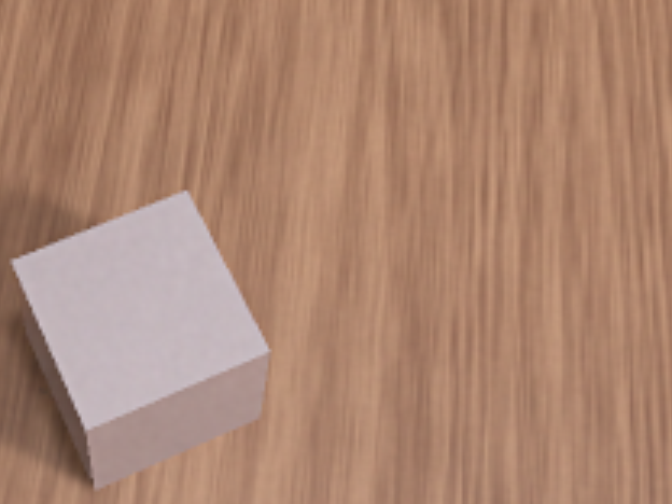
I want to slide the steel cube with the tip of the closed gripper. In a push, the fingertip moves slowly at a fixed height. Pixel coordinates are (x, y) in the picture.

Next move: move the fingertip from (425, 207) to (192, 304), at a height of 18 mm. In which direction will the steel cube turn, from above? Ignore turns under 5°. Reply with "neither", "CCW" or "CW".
neither
